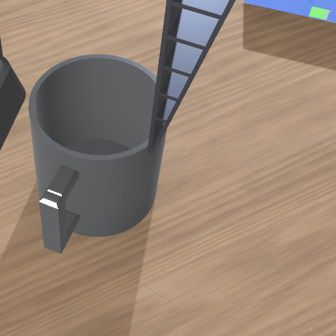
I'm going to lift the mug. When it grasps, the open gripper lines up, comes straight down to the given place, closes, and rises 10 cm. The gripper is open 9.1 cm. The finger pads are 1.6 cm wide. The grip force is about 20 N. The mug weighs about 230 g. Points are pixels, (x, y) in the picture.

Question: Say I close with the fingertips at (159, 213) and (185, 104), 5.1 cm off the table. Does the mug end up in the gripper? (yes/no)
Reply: no
